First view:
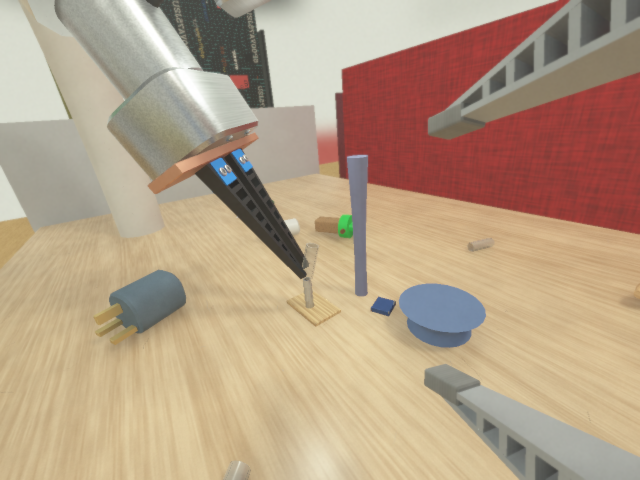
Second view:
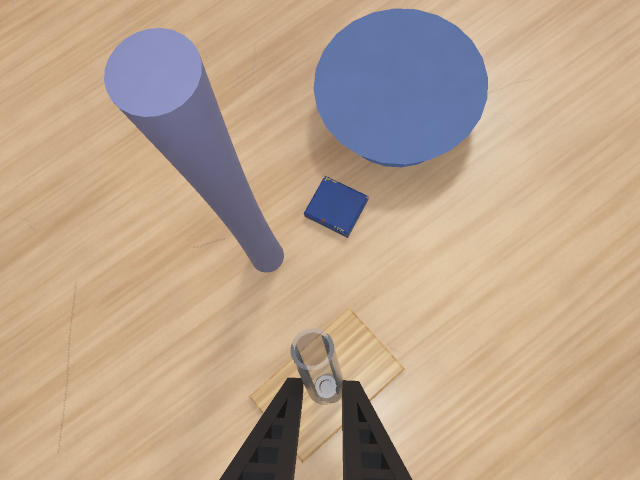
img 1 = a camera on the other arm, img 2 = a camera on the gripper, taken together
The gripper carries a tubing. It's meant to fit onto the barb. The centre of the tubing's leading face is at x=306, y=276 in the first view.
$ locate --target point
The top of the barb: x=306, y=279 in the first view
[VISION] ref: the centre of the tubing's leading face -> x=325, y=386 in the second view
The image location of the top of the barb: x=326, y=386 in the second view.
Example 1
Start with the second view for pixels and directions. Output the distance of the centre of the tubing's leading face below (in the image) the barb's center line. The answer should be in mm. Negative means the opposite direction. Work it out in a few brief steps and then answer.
Leading end at x=325, y=386, barb at x=326, y=386
Gap along the axis ≈ 2.0 mm
Pushed straight on, it lands at x=326, y=386
Its miss has a component of 0.0 px toward the bottom of the picture
Scale that way ≈ 3.58 px/mm
Offset = 0.0 / 3.58 = 0.0 mm
=> 0.0
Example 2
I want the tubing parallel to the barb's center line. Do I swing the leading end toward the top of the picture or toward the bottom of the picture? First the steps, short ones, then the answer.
Leading end at x=325, y=386
20 mm back along its center line: x=316, y=362
If it were straight, that would be at x=321, y=382
The difference has a component of 21.2 px toward the top of the picture
At about 4.01 px/mm, that's 21.2 / 4.01 = 5.3 mm
Its tail end leans asin(5.3 / 20) = 15° that way, so its leading end points toward the bottom of the picture
=> up
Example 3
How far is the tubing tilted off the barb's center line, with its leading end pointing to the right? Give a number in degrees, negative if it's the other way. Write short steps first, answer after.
Leading end at x=325, y=386
20 mm back along its center line: x=316, y=362
If it were straight, that would be at x=321, y=382
The difference has a component of 4.2 px to the left
At about 3.92 px/mm, that's 4.2 / 3.92 = 1.1 mm
Its tail end leans asin(1.1 / 20) = 3° that way, so its leading end points to the right
=> 3
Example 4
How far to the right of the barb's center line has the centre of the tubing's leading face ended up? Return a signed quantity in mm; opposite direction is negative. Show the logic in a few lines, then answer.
Leading end at x=325, y=386, barb at x=326, y=386
Gap along the axis ≈ 2.0 mm
Pushed straight on, it lands at x=326, y=386
Its miss has a component of 0.1 px to the left
Scale that way ≈ 3.48 px/mm
Offset = 0.1 / 3.48 = 0.0 mm
=> 0.0
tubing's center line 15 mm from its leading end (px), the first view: x=309, y=261
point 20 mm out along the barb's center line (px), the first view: x=304, y=257
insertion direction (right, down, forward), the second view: [0.07, 0.27, 0.96]
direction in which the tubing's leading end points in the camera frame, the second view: [0.12, 0.51, 0.85]
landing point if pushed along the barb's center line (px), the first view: x=306, y=279
